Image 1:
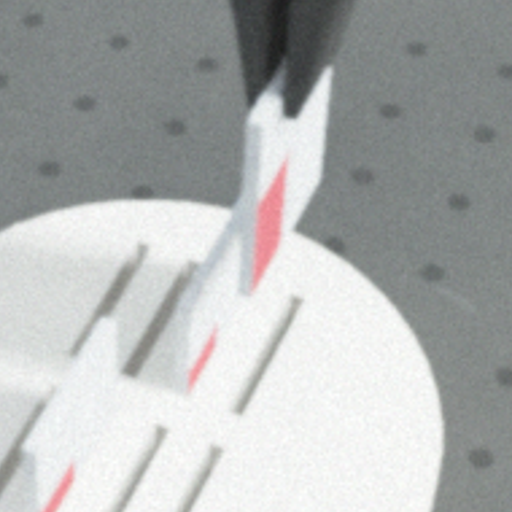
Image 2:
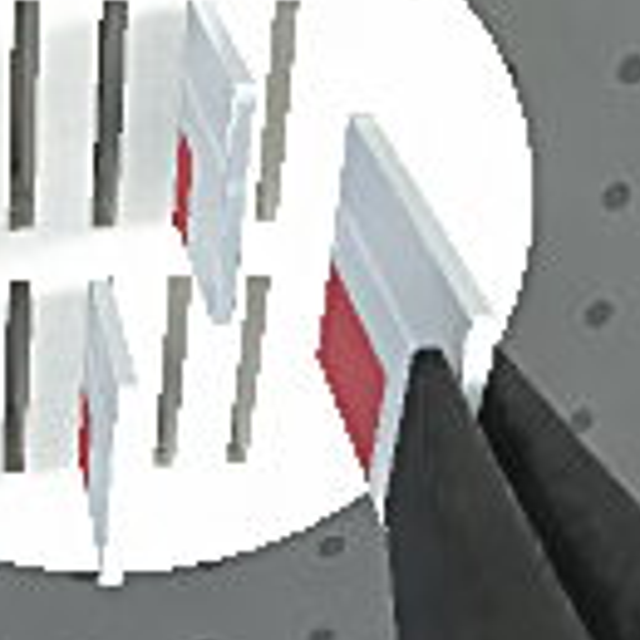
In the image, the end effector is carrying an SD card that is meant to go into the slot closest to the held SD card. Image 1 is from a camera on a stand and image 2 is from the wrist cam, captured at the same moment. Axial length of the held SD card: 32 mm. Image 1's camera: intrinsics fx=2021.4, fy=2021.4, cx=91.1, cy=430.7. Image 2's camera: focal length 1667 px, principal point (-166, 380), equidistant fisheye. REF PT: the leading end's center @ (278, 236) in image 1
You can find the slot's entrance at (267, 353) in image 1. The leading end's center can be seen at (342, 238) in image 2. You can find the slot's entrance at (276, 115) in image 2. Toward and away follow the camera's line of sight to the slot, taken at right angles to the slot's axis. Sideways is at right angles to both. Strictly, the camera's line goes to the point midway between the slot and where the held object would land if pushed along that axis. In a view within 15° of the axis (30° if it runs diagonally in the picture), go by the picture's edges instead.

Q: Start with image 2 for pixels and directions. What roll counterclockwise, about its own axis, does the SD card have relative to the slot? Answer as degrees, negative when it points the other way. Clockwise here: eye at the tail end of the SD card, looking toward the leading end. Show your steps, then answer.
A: Across its leading end, its midline runs from (331, 238) to (354, 237)
Matched to the slot, that would run from (331, 238) to (354, 237)
So it's rolled about 0°
=> 0
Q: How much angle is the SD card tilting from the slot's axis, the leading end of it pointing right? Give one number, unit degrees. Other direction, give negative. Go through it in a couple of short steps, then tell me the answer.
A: Leading end at (342, 238)
20 mm back along its center line: (408, 370)
If it were straight, that would be at (409, 369)
The difference has a component of 1.0 px left
At about 13.16 px/mm, that's 1.0 / 13.16 = 0.1 mm
Its tail end leans asin(0.1 / 20) = 0° that way
=> 0
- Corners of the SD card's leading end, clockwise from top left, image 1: (304, 175), (318, 180), (251, 301), (236, 296)
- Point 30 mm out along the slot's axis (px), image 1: (279, 210)
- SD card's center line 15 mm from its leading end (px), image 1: (285, 157)
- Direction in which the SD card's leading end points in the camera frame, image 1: [0.02, 0.60, 0.80]
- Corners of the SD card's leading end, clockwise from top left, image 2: (347, 109), (371, 109), (337, 356), (314, 356)
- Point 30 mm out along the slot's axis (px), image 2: (358, 271)
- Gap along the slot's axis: 24.7 mm
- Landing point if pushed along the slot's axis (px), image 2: (277, 113)
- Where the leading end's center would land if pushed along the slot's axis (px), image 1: (268, 352)
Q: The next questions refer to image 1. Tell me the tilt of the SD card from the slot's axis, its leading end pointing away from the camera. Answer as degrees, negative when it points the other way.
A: 0
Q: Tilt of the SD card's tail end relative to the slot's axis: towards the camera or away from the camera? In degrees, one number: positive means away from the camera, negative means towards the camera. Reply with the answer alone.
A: 0
